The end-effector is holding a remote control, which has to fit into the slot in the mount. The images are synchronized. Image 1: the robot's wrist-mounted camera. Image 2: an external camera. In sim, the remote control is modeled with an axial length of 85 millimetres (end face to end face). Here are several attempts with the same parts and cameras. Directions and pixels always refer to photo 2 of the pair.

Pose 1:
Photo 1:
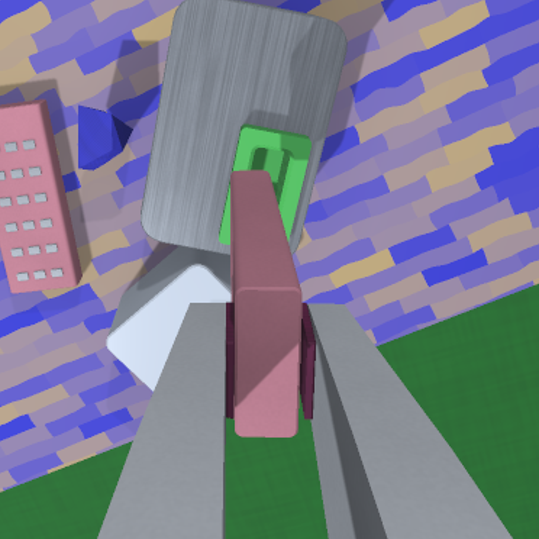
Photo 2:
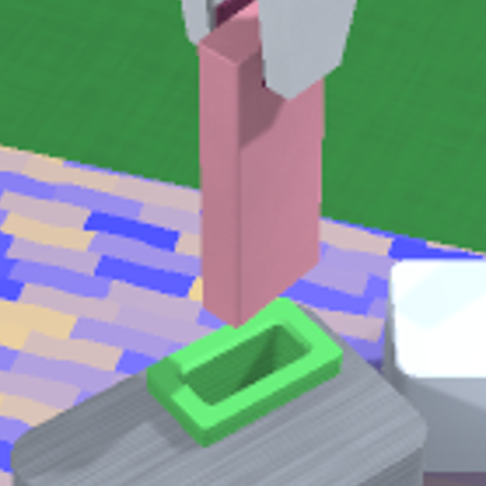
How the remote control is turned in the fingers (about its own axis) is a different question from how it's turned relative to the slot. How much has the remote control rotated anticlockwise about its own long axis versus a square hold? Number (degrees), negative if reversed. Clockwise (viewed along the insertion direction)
0
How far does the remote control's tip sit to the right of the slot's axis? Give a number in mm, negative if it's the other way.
4
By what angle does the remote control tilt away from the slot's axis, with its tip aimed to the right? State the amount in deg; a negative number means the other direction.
1
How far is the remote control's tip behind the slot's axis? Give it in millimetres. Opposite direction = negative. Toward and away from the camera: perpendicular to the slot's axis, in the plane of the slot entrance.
-6
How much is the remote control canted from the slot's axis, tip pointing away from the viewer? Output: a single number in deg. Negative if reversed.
1
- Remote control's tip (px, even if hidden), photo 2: (261, 284)

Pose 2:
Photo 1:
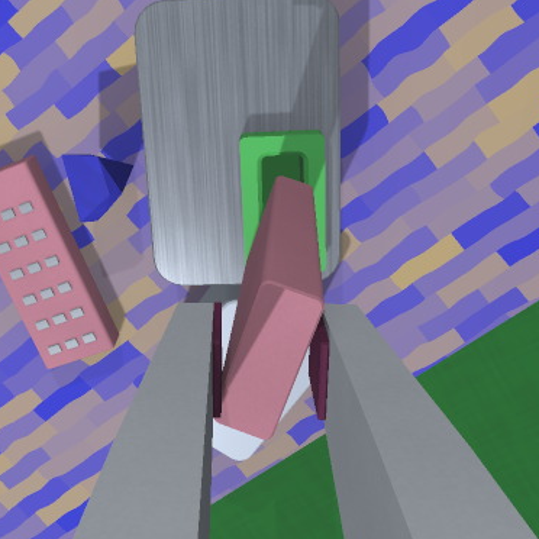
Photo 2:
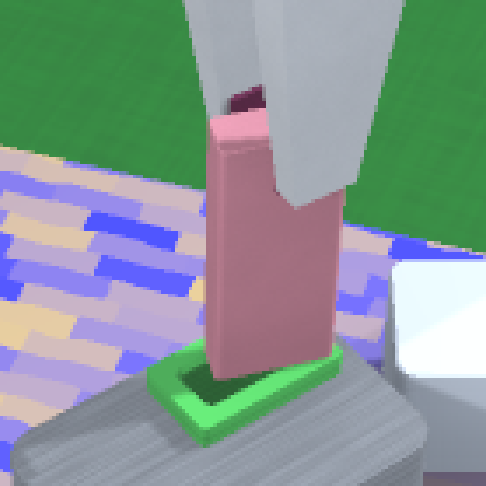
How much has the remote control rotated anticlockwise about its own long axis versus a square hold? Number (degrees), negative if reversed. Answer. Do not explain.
-18
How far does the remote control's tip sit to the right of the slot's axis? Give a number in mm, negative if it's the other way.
6
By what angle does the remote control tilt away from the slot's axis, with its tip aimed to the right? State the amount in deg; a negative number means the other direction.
0
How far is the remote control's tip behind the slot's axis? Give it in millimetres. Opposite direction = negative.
3
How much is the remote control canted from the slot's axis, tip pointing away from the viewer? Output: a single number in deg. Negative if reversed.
5
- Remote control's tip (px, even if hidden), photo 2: (268, 351)

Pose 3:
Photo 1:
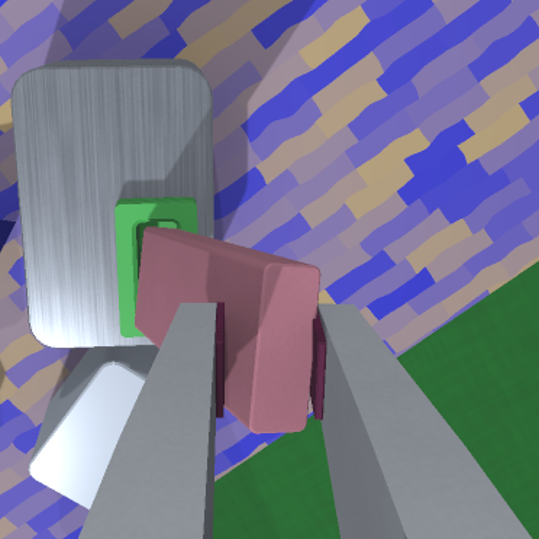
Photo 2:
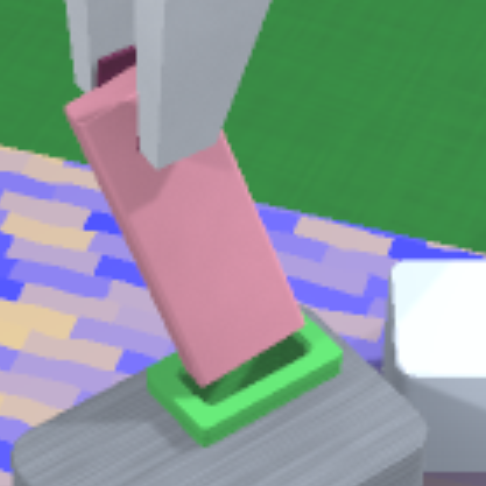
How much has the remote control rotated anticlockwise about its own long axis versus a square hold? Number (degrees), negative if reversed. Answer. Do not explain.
-6
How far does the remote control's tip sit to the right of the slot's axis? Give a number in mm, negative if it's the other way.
0
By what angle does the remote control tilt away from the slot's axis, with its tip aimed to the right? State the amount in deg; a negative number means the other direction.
21
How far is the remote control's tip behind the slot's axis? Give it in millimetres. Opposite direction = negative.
0
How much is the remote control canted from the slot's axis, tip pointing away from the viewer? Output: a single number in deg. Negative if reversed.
-7
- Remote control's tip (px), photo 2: (245, 346)

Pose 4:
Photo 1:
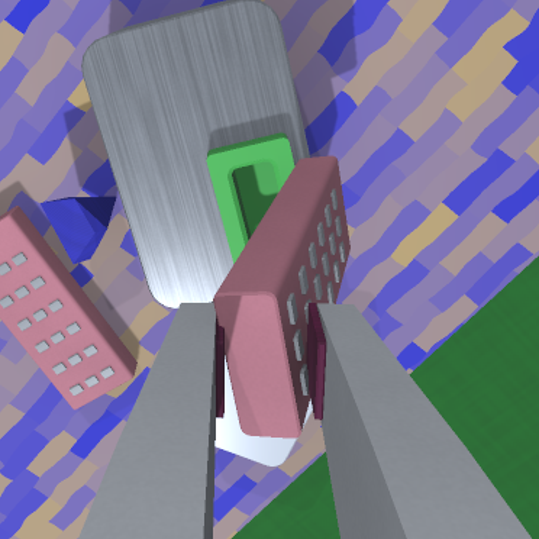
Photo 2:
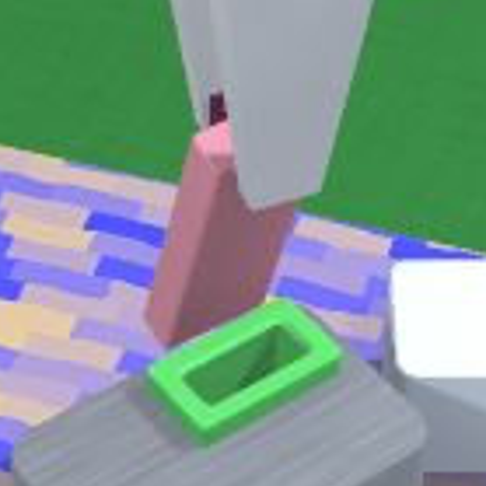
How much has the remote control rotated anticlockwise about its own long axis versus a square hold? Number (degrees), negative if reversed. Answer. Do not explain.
11
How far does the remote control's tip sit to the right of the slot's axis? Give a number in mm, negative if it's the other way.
-11
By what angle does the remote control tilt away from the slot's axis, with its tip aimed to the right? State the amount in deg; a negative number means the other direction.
-9
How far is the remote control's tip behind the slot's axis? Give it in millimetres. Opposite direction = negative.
16
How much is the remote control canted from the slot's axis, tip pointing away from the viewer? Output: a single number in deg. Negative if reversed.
14
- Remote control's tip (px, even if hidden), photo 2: (203, 309)
